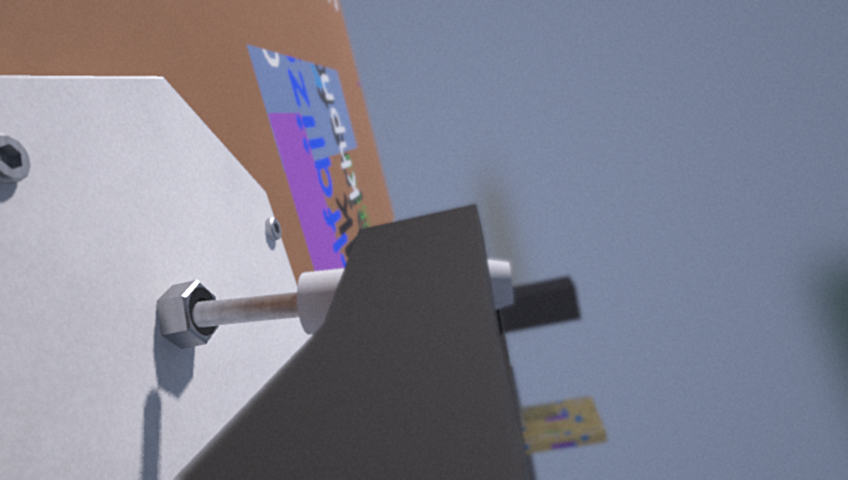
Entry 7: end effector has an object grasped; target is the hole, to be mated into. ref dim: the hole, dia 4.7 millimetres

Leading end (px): (196, 314)
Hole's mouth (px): (203, 311)
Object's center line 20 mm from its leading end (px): (319, 302)
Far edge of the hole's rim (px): (211, 309)
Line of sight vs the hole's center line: 58.8 deg
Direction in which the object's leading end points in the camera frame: [-0.99, 0.11, 0.08]
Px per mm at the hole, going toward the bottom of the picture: 6.0
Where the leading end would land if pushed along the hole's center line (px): (187, 316)
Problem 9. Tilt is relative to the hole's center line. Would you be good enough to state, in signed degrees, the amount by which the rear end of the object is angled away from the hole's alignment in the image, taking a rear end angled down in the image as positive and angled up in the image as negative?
+5.6°
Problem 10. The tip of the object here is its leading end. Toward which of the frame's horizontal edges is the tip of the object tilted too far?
Toward the top edge
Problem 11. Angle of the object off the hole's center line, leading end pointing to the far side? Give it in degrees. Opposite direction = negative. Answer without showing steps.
-3.7
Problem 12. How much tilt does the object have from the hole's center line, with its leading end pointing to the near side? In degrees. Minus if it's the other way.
3.7
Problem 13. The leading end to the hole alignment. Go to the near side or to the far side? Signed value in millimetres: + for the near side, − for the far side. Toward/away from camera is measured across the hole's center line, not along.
-4.9
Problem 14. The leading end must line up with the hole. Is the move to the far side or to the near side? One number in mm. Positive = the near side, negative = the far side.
-4.9
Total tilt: 6.7 deg
